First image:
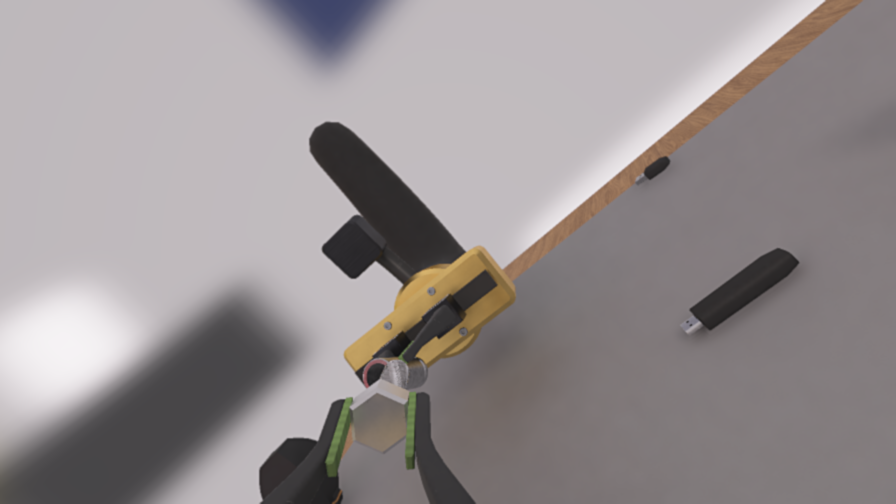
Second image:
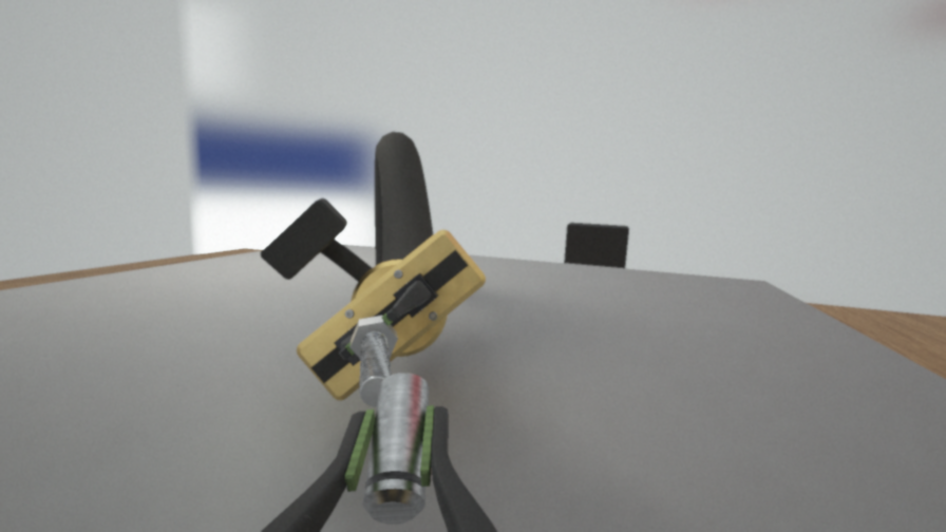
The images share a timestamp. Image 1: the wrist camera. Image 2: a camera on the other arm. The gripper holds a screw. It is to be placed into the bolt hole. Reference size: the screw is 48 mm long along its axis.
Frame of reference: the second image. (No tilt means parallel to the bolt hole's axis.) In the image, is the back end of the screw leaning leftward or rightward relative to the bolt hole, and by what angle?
Leftward, 6°
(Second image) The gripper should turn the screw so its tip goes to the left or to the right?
So the tip goes to the left.
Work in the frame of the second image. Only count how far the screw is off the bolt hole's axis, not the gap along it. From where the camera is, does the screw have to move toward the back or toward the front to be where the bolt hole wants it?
front
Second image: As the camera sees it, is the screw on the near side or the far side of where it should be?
the far side
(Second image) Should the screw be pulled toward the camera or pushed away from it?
pulled
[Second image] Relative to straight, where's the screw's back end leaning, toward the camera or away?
It's leaning away from the camera.
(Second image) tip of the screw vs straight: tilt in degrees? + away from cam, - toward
-25°
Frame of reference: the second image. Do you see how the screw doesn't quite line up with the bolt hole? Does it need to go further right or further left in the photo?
It needs to go further right.
